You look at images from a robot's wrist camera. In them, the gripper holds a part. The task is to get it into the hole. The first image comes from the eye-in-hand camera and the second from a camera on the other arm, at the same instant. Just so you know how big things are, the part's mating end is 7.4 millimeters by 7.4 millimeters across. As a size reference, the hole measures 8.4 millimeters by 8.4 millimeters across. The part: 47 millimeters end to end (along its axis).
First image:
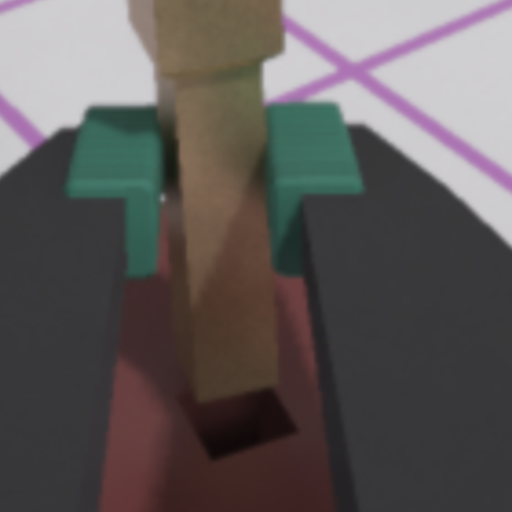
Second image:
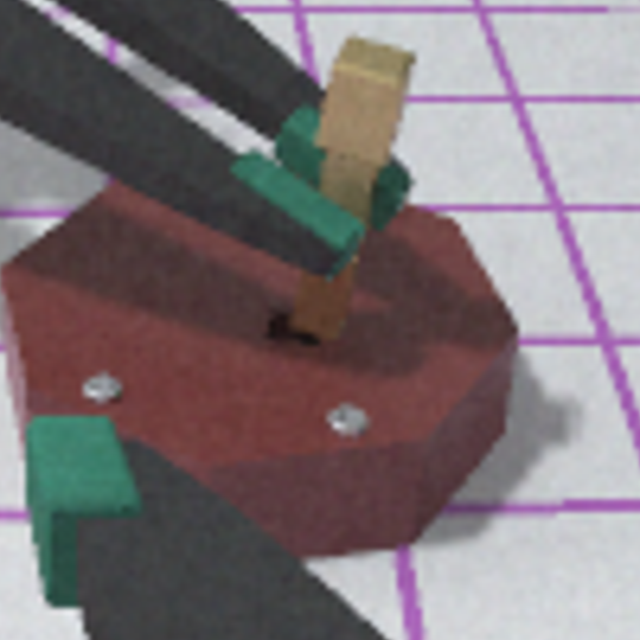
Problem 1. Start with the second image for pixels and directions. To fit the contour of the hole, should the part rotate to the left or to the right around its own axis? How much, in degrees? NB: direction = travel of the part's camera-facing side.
6 degrees right
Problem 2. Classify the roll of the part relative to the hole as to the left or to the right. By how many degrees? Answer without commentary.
6 degrees left
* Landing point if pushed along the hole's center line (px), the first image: (227, 385)
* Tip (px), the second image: (318, 320)
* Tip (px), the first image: (226, 368)
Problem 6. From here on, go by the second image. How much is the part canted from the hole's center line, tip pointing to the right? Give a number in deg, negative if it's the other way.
-7
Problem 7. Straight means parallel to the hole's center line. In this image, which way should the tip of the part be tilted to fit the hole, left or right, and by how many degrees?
Right, 7 degrees
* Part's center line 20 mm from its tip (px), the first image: (214, 174)
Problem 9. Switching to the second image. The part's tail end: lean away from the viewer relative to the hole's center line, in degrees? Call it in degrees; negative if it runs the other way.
-1
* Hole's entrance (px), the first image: (236, 413)
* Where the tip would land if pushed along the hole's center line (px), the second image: (317, 331)
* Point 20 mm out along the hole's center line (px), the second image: (302, 217)
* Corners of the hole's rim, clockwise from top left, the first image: (174, 395), (260, 368), (300, 432), (211, 462)
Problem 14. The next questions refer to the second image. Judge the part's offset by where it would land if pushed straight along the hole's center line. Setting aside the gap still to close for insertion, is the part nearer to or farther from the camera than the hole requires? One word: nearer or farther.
nearer
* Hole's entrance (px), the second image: (296, 327)
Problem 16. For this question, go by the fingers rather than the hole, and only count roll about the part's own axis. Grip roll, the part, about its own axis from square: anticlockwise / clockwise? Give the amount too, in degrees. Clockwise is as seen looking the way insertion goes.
16 degrees anticlockwise
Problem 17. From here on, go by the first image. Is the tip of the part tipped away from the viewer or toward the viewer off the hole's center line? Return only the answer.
Toward
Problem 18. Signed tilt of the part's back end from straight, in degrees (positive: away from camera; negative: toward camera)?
+7°
